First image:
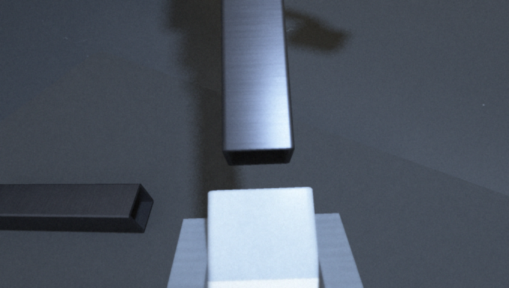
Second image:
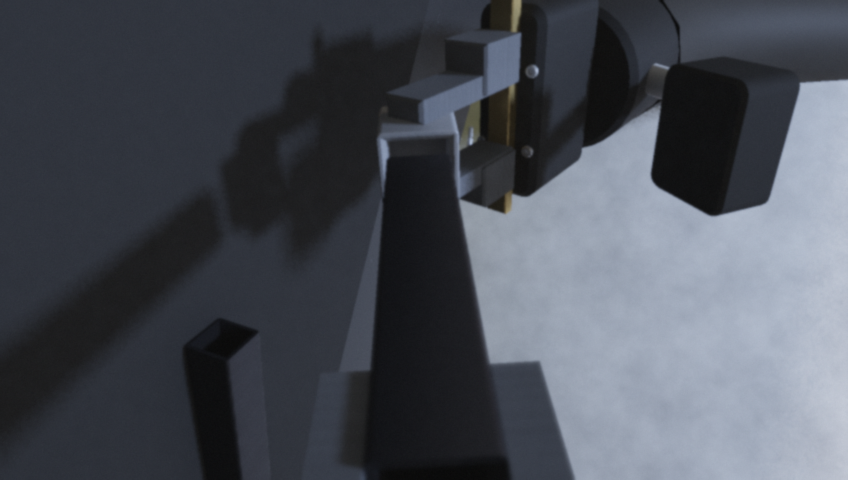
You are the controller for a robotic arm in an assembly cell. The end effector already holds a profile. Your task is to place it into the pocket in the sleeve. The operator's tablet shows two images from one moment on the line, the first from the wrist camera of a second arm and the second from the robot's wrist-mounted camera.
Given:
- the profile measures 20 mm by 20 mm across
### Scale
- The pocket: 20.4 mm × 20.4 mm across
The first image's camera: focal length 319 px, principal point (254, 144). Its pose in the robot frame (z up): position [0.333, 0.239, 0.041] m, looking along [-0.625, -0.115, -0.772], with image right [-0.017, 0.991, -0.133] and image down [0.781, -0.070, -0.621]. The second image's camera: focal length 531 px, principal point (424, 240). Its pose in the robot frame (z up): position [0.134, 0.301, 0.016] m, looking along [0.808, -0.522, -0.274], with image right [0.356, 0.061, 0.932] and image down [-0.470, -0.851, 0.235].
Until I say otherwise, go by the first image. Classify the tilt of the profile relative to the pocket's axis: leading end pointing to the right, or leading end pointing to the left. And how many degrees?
0 deg
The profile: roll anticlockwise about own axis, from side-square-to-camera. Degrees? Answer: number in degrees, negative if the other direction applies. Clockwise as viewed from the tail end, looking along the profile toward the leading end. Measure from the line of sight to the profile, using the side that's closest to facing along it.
0
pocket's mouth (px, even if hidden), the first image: (260, 195)
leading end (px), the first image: (258, 157)
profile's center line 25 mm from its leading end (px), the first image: (255, 82)
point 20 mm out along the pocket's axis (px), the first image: (257, 130)
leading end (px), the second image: (420, 185)
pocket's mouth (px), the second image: (419, 170)
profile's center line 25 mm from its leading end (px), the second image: (422, 224)
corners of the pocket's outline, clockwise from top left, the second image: (385, 142), (449, 139), (450, 196), (390, 199)
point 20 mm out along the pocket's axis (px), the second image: (420, 197)
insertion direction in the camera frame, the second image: [-0.03, -0.52, 0.85]
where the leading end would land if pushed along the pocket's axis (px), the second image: (419, 170)
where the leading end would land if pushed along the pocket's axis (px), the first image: (260, 195)
